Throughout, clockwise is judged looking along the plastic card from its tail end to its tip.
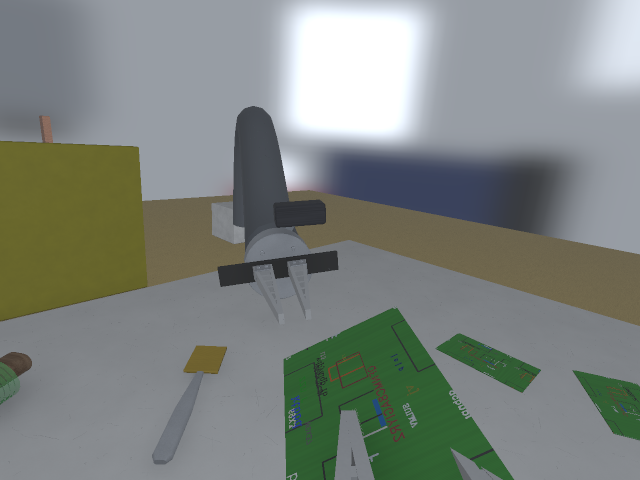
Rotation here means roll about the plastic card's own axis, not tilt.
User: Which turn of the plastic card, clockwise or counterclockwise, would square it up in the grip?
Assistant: clockwise
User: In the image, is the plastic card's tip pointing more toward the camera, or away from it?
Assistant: away
